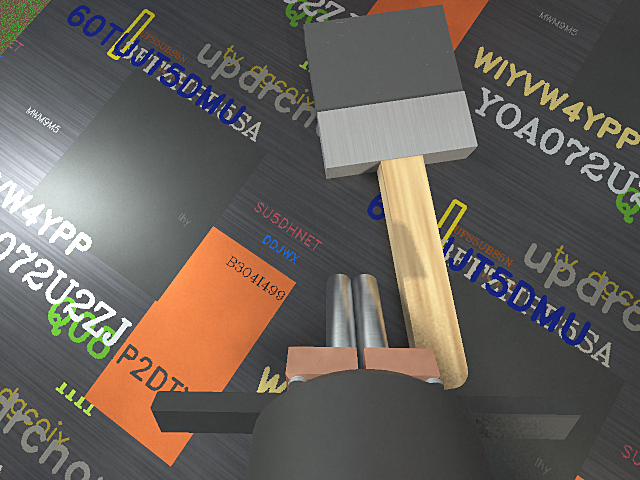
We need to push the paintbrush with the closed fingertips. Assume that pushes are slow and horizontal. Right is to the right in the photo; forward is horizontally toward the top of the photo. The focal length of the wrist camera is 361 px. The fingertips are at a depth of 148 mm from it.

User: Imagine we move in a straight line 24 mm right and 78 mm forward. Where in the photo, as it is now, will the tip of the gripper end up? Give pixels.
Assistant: [402, 111]

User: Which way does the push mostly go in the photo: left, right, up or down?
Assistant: up

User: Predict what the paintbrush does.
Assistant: It slides along with almost no turn.
